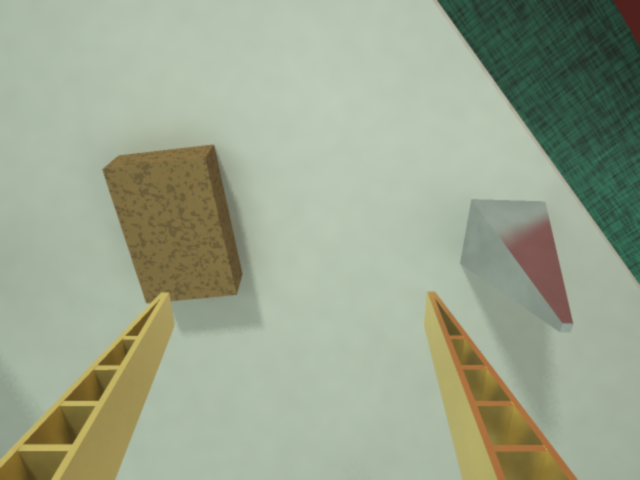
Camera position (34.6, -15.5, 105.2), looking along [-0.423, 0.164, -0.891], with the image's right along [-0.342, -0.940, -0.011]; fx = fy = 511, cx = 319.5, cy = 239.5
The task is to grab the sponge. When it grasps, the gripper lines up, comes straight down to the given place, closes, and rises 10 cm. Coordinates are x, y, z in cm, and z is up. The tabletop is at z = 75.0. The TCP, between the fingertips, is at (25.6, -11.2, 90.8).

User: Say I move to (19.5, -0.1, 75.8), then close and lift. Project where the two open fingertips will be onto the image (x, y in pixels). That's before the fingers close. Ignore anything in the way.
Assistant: (127, 297) and (252, 296)

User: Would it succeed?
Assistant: No
